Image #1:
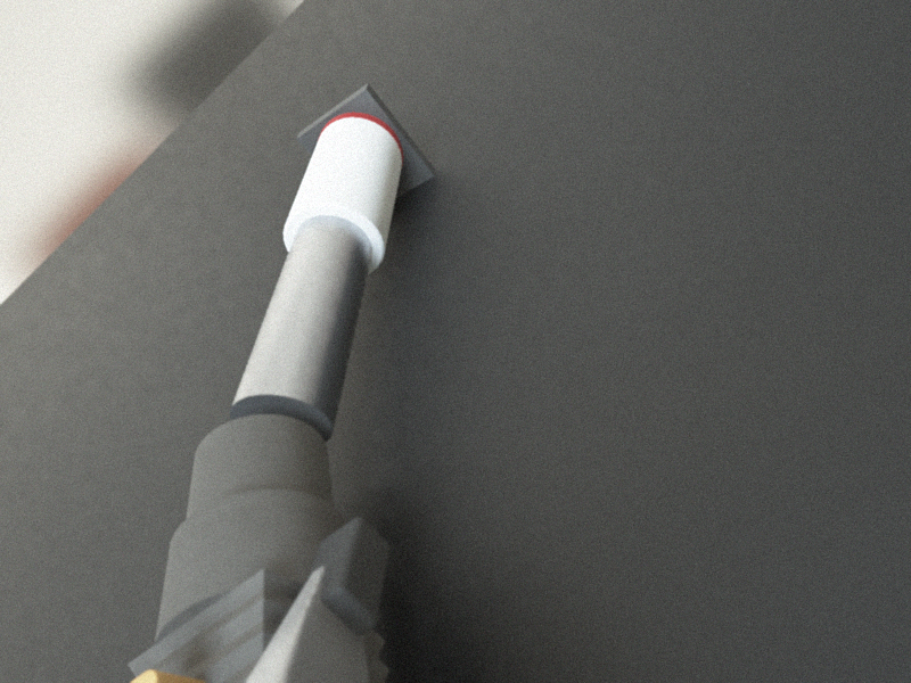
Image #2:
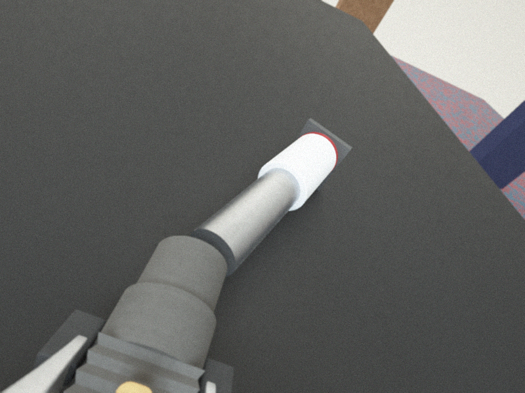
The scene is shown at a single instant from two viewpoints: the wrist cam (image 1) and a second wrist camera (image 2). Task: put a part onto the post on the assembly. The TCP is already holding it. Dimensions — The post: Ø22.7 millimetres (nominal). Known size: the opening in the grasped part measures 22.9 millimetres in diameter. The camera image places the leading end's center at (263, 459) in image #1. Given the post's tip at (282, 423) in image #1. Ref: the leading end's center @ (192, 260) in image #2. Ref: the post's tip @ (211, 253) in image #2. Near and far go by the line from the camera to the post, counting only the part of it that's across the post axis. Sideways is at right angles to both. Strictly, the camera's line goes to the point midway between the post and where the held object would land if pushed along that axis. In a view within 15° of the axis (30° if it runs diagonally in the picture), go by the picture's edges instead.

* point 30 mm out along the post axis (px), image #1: (242, 559)
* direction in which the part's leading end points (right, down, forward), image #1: [-0.25, -0.59, 0.77]
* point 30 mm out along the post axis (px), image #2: (155, 307)
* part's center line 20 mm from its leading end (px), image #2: (171, 308)
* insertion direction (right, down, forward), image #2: [0.48, -0.44, 0.75]
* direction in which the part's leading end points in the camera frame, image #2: [0.18, -0.64, 0.75]
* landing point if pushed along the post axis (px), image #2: (205, 248)
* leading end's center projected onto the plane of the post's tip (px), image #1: (272, 428)
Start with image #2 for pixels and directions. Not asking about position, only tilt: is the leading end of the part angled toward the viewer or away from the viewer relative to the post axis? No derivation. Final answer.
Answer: away
